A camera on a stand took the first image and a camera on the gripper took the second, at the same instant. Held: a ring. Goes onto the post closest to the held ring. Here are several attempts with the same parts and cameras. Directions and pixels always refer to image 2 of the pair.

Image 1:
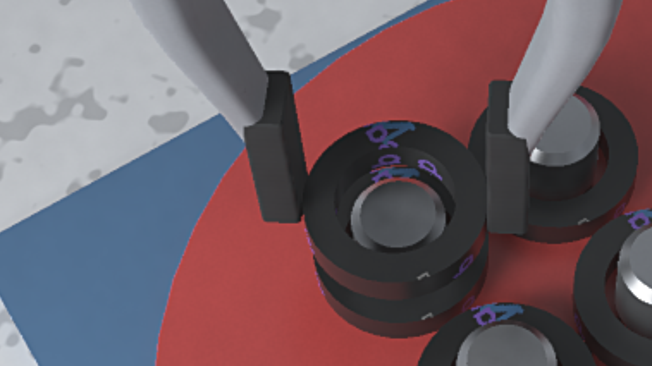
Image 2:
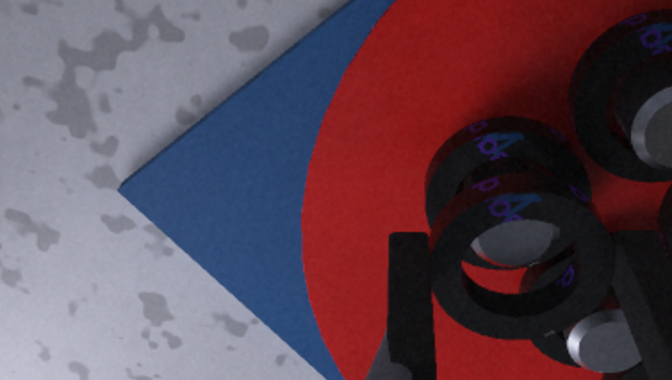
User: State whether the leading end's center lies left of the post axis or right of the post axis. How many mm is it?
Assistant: 0.4 mm left

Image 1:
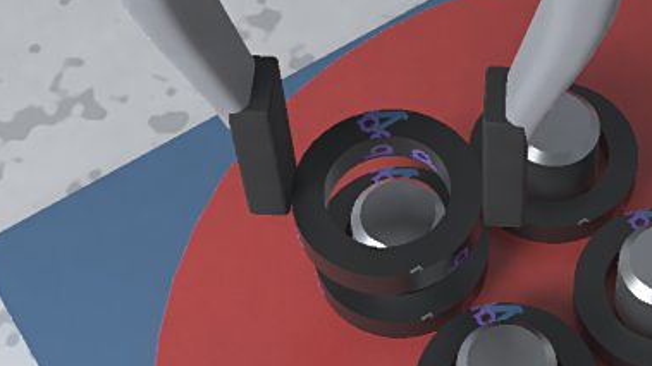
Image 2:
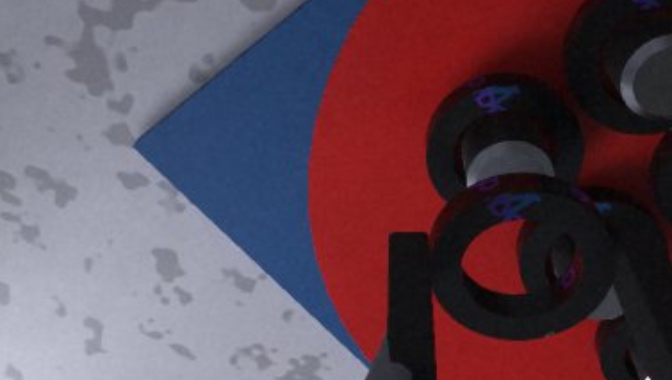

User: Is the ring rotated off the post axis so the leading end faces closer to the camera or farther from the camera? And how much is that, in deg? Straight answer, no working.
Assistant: 0°

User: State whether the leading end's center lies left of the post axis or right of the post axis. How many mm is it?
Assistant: 2.1 mm left
